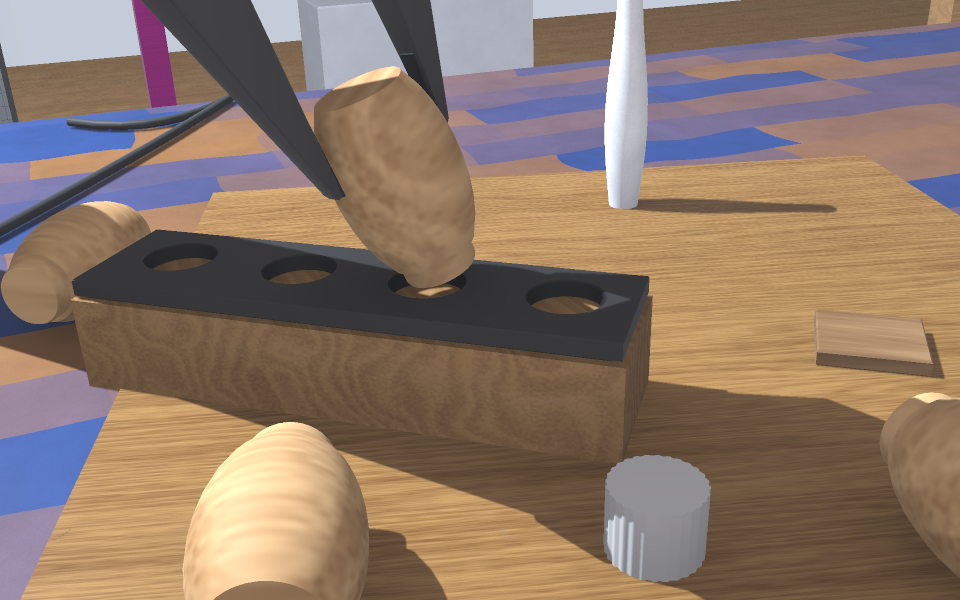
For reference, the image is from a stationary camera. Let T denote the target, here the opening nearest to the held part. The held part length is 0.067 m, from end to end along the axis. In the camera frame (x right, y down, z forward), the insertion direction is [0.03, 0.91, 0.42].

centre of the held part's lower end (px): [441, 267]
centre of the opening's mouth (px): [427, 281]
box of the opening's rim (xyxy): [389, 266, 465, 297]
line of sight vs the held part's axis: 65 degrees
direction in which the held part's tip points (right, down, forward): [0.37, 0.80, 0.47]
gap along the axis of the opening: 4.4 mm
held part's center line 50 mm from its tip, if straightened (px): [434, 122]
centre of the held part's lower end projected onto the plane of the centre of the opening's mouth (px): [442, 279]

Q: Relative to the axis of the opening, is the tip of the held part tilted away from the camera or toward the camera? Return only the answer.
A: away

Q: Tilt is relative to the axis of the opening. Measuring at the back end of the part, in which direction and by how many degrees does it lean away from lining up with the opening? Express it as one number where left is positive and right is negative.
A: +20°

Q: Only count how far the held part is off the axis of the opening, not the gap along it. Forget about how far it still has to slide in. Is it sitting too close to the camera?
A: No
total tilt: 21 degrees
